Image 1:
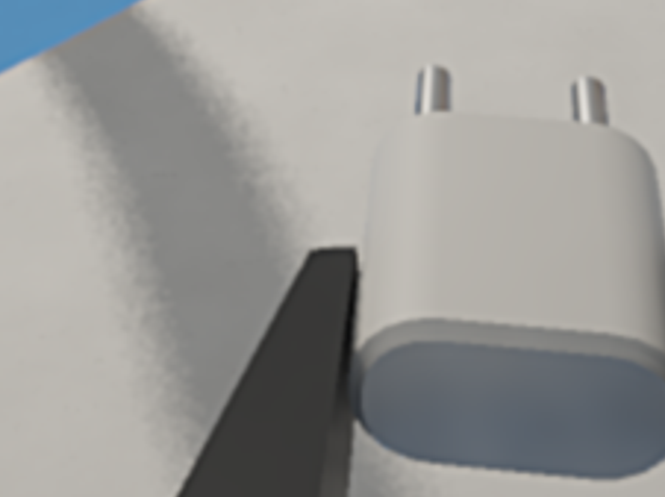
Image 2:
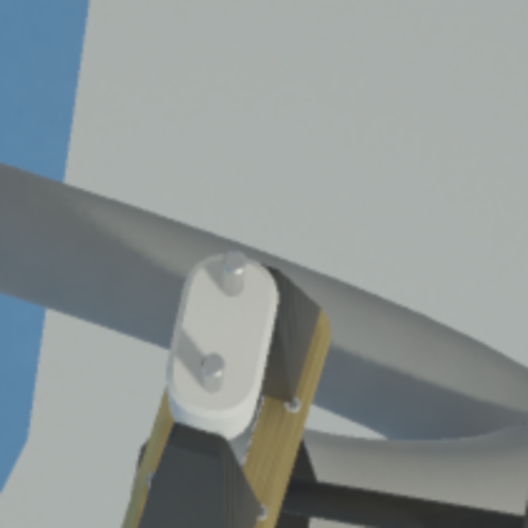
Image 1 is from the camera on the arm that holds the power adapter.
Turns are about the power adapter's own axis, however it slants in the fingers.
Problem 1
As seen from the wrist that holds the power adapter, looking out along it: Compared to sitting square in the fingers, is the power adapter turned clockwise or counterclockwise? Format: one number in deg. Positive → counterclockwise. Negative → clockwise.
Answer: -5
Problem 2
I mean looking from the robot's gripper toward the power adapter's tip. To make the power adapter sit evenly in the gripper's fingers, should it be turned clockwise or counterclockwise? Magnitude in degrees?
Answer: counterclockwise, 5°
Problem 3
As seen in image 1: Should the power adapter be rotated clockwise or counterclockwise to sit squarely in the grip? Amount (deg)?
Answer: counterclockwise, 5°
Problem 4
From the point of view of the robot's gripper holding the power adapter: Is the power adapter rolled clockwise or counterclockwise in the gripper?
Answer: clockwise
